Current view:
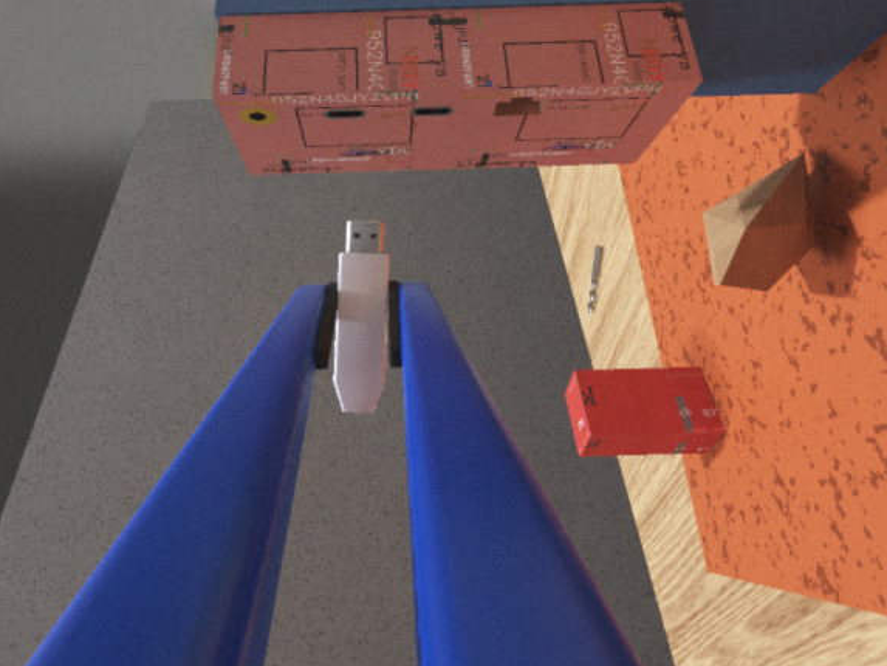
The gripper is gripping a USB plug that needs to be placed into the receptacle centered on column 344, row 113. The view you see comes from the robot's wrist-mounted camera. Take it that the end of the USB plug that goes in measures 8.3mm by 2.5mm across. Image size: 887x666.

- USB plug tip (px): (366, 220)
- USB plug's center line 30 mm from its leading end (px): (360, 363)
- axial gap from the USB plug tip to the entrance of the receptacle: 30.7 mm
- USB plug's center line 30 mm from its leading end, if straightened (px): (368, 363)
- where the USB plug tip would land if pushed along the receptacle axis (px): (363, 99)
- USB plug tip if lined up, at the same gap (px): (345, 231)
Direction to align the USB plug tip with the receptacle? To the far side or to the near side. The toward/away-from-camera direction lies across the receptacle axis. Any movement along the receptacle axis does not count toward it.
far side
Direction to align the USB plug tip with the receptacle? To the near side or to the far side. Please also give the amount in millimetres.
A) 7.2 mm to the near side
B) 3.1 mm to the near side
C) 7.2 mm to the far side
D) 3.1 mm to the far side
C
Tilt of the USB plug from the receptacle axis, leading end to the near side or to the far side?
near side
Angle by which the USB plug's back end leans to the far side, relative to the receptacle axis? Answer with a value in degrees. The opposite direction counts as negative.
16
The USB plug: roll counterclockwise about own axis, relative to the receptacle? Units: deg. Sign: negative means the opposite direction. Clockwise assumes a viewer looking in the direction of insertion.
1
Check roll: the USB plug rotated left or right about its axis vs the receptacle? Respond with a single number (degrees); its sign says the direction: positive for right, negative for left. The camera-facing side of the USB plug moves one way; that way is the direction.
-1
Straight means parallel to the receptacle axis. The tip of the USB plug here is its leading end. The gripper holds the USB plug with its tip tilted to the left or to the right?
The tip is tilted to the right.
